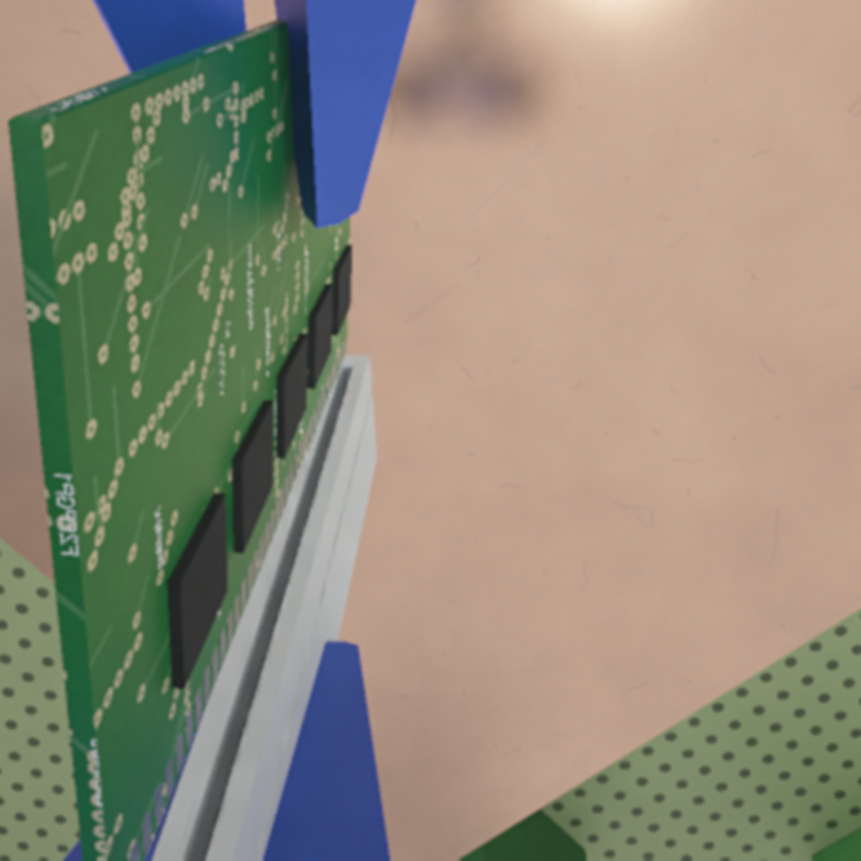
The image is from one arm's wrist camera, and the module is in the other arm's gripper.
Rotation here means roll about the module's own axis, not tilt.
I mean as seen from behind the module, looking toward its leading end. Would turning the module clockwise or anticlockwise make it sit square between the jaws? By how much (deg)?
31.4 degrees anticlockwise

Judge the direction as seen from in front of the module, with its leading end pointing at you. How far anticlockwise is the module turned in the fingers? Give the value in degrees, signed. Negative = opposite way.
+31.4
